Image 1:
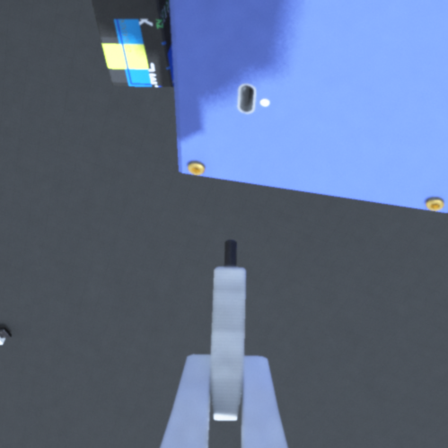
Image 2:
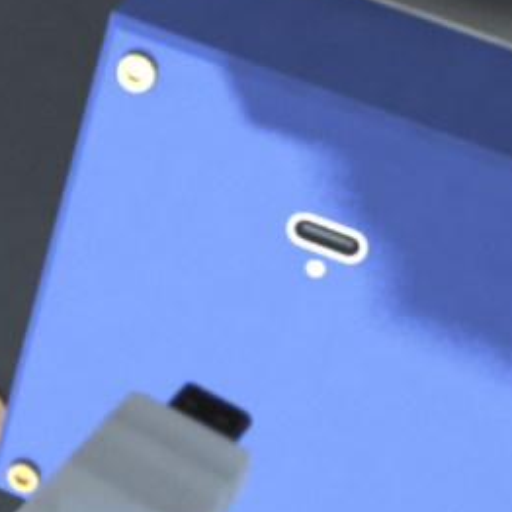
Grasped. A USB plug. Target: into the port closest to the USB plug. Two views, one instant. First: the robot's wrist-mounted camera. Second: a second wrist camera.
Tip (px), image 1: (230, 246)
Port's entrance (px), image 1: (246, 98)
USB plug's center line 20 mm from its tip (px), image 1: (227, 338)
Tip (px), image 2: (218, 404)
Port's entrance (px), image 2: (326, 237)
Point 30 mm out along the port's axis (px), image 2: (276, 352)
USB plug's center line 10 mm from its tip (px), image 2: (172, 457)
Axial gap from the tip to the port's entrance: 39 mm
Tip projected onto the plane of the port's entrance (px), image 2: (294, 246)
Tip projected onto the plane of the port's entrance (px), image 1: (257, 110)
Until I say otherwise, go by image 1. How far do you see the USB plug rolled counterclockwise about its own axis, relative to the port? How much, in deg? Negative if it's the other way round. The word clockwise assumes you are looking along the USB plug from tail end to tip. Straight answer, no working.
0
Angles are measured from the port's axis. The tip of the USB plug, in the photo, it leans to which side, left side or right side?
left
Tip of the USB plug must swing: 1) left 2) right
2
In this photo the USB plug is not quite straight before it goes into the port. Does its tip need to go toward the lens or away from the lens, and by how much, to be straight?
Away from the lens, 10°
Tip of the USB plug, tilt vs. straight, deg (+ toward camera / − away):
10°
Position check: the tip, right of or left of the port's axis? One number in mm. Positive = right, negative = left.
3
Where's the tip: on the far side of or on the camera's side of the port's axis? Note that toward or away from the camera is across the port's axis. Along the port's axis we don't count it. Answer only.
Far side
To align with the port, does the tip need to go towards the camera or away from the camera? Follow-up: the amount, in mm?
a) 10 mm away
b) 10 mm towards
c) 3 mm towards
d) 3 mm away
c
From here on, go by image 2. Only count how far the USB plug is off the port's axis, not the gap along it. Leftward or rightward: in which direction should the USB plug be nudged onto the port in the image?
Rightward
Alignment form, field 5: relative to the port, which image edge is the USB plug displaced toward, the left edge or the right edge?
Left edge
